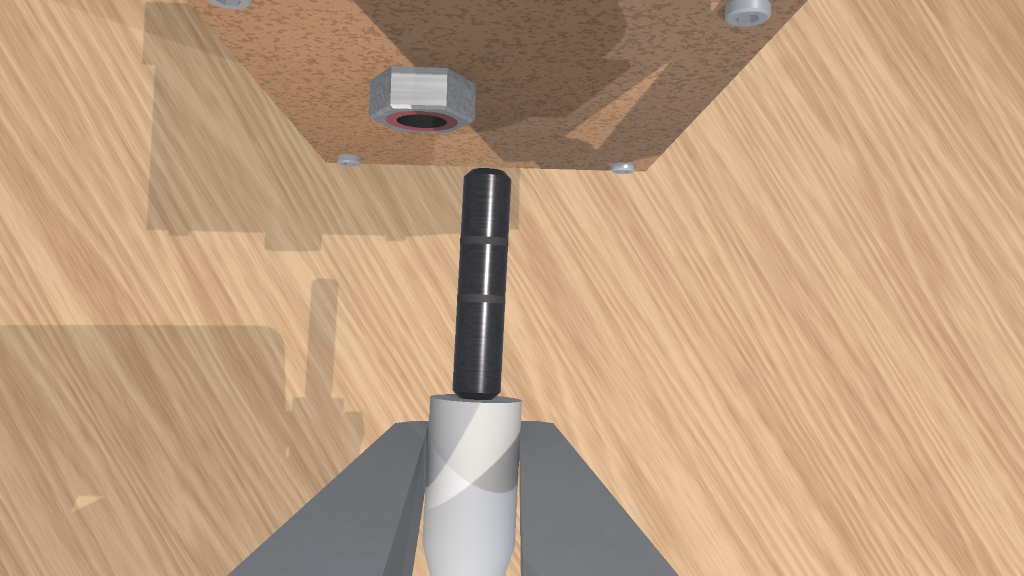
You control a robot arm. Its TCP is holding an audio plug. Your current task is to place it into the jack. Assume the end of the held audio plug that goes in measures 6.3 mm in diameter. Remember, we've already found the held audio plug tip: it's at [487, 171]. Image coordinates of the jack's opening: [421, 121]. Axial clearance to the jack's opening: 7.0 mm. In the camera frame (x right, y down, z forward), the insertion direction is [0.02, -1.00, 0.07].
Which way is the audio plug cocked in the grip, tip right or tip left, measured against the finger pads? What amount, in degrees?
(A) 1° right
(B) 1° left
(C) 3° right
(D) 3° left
C
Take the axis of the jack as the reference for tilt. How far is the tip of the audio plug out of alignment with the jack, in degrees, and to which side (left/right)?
2 degrees, right
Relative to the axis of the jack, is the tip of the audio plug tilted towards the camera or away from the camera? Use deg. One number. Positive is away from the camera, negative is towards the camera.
-1
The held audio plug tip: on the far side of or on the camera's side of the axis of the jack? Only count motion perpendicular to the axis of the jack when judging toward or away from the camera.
camera's side
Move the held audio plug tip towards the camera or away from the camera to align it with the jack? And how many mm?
away, 2.3 mm
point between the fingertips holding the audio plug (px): [474, 434]
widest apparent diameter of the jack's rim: 51 px
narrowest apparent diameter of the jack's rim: 14 px
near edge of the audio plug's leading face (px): [488, 168]
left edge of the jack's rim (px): [396, 120]
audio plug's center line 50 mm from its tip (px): [468, 553]
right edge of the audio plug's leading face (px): [504, 172]
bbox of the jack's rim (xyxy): [396, 114, 447, 127]
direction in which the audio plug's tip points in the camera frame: [0.05, -1.00, 0.05]
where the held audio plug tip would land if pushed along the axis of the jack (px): [489, 119]
